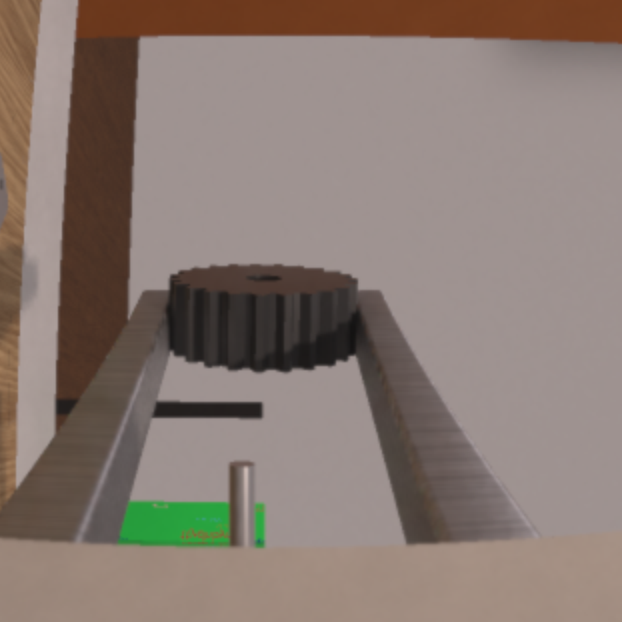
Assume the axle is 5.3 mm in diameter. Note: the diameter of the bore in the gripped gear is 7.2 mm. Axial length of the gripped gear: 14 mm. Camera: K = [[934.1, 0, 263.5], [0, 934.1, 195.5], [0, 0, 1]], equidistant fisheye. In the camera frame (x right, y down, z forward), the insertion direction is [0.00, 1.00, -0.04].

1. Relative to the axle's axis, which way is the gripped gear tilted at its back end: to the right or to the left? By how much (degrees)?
right, 1°
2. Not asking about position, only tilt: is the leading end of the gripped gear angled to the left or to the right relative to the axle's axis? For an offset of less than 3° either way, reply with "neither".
neither
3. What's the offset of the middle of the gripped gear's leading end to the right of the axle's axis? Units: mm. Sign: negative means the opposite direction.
4
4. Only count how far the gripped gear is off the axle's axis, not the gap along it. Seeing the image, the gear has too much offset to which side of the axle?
The right
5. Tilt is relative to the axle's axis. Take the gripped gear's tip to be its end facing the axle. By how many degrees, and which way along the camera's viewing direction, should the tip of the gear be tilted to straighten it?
7° toward the camera
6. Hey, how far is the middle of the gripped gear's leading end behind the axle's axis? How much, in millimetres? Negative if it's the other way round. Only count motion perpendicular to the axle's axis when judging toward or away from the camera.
0
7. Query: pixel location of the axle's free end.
[241, 463]
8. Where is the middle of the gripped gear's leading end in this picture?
[262, 348]
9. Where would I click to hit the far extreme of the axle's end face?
[241, 460]
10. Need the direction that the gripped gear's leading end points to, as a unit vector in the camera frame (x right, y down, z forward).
[-0.02, 1.00, 0.08]
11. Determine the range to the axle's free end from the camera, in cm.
19.3 cm
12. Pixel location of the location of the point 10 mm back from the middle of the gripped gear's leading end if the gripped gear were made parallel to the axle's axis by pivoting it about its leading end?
[262, 298]
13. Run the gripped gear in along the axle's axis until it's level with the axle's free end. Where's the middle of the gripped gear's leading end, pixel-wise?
[262, 464]
